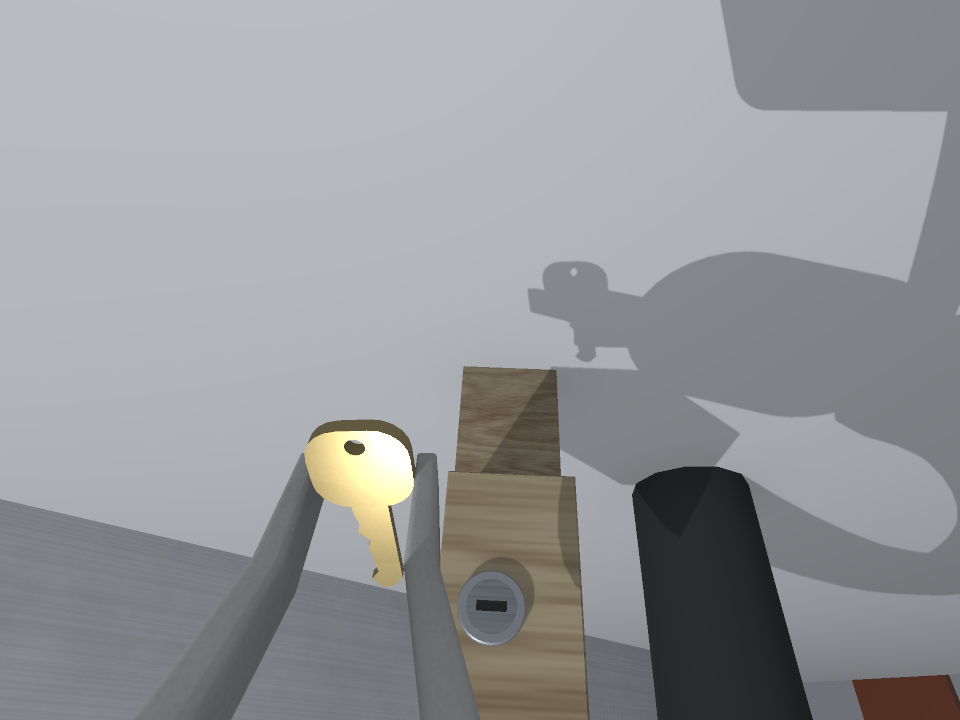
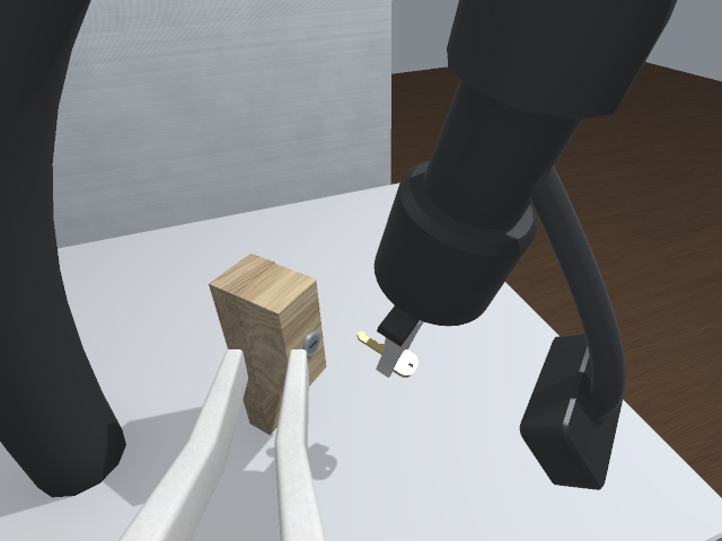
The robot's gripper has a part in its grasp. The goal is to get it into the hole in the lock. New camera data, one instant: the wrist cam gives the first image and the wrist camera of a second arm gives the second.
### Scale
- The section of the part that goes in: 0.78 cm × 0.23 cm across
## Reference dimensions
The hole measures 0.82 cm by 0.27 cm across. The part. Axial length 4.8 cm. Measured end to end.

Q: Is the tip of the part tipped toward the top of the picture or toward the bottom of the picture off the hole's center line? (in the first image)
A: down

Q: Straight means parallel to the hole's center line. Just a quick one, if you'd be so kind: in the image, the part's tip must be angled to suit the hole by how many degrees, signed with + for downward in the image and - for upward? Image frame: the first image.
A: -20.2°

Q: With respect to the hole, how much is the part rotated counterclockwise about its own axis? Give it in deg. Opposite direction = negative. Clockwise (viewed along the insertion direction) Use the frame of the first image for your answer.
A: 2.8

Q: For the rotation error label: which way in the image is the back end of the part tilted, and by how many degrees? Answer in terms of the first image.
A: Left, 2.8°

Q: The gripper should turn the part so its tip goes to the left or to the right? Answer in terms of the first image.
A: So the tip goes to the left.

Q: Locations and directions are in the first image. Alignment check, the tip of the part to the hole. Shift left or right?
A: right

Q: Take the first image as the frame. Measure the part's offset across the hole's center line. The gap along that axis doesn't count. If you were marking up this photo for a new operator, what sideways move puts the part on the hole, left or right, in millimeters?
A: Right, 25 mm
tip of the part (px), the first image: x=388, y=581
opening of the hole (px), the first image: x=491, y=605
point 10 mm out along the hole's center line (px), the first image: x=492, y=596
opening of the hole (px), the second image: x=313, y=344
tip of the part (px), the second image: x=358, y=333
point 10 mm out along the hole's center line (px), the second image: x=324, y=349
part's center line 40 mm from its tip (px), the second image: x=405, y=363
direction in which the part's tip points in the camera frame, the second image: [-0.84, -0.51, 0.17]
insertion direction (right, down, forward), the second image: [-0.85, -0.29, 0.44]
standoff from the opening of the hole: 22 mm
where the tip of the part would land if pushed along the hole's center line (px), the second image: x=332, y=323
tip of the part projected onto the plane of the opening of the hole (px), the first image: x=399, y=603

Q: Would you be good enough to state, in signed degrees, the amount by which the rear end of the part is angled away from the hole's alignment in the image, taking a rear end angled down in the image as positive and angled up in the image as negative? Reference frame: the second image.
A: +9.3°

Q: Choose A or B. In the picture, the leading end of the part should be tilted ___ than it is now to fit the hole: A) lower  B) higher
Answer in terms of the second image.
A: A
